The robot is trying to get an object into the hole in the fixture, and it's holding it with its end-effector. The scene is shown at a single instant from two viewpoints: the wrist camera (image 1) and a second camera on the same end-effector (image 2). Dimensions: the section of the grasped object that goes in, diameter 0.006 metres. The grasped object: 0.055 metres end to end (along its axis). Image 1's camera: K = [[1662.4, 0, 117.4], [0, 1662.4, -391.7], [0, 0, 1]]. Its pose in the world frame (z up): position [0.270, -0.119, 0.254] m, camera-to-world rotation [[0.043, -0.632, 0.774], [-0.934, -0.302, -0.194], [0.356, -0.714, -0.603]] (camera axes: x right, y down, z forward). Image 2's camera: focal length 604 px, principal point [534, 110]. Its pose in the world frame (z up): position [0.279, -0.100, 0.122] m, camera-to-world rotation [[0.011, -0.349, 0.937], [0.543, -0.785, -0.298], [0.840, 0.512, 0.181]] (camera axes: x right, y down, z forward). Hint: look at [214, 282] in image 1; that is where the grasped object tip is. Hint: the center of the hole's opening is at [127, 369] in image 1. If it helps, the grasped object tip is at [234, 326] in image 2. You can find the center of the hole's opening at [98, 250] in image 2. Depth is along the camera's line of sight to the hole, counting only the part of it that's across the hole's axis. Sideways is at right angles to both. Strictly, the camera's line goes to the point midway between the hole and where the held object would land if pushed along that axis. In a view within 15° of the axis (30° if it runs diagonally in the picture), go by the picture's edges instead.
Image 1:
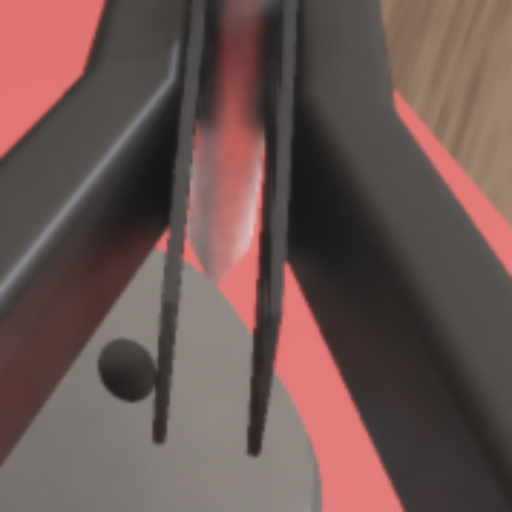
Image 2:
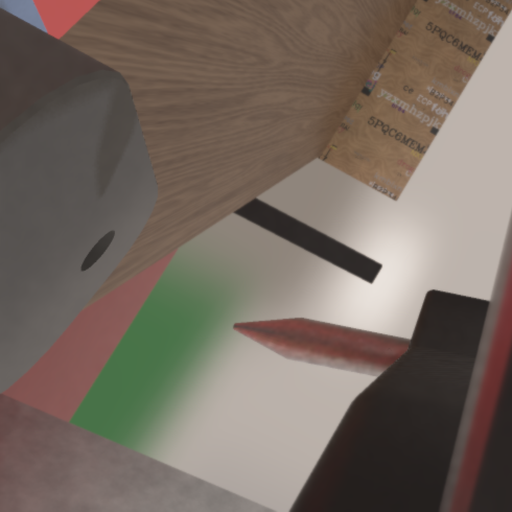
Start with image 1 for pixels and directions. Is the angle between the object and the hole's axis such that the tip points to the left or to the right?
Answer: Right
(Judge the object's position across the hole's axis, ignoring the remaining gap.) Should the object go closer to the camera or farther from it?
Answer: Farther
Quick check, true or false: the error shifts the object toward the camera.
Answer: True
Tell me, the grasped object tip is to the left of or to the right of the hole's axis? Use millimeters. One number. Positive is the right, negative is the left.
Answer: 1
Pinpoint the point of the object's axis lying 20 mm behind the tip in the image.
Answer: [226, 165]
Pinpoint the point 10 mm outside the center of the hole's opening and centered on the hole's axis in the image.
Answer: [163, 325]
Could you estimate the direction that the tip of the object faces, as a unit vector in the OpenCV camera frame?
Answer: [-0.02, 0.77, 0.64]
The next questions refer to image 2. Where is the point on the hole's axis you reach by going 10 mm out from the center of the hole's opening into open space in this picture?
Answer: [164, 282]
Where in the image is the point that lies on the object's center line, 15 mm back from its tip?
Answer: [334, 345]
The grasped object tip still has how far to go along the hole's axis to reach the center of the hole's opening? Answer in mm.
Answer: 22 mm
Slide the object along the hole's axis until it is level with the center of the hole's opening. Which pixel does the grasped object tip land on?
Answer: [91, 257]
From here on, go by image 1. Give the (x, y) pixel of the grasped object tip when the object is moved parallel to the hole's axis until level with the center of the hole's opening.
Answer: [130, 382]
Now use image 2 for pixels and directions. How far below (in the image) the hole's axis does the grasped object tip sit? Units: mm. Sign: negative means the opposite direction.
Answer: 1
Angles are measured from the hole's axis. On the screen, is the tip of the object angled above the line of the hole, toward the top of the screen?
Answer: No
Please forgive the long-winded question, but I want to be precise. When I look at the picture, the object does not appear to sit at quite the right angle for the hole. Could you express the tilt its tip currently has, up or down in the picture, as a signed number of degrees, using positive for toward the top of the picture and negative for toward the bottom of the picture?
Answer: -13°
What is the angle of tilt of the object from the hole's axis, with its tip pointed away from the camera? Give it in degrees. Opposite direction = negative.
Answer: 15
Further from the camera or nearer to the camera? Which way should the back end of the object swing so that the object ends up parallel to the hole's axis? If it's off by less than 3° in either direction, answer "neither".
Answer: Further
